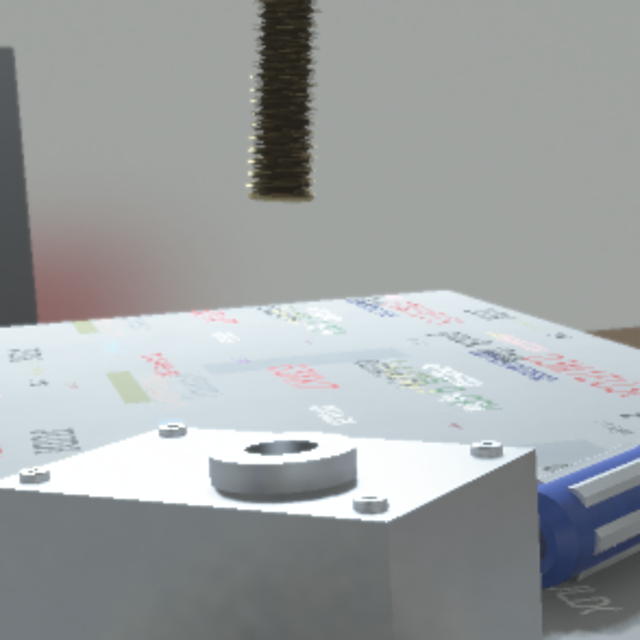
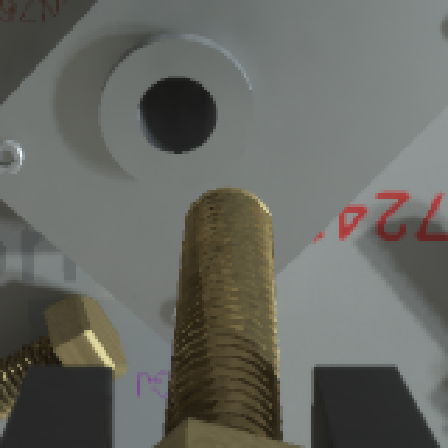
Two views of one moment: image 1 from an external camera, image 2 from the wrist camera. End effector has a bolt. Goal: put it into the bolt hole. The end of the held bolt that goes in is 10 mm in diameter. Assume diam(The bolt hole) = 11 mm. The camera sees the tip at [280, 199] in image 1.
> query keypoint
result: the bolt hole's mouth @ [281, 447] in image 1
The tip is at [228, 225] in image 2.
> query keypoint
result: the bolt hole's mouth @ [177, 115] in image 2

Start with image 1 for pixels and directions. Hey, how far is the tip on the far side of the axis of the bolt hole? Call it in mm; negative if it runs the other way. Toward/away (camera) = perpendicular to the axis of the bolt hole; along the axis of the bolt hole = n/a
+6.0

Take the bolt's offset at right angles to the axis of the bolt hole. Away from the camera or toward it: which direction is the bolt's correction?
Toward the camera.

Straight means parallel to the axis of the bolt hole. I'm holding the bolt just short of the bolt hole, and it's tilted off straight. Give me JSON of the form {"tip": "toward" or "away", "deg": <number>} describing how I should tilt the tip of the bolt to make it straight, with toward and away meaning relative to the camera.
{"tip": "toward", "deg": 2}

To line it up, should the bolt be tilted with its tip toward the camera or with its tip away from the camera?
Tilt it 2° with its tip toward the camera.

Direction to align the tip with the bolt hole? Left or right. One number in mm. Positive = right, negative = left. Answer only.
-2.1

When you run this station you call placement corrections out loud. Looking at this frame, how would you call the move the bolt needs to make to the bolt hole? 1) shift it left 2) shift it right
1

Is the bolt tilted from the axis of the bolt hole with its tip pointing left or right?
Left

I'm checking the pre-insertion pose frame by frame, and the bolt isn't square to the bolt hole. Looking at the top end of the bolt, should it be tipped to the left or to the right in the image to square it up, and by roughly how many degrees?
To the left, about 6°
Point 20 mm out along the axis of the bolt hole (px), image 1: [273, 310]
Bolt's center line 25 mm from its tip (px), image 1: [286, 21]
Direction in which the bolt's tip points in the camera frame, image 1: [-0.03, 0.98, 0.21]
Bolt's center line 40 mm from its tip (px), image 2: [222, 432]
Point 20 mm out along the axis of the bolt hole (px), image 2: [178, 158]
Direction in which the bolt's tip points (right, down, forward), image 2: [0.06, -0.30, 0.95]
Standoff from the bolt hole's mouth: 35.3 mm
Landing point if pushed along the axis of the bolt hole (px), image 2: [217, 137]
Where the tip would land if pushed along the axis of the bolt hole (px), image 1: [295, 438]
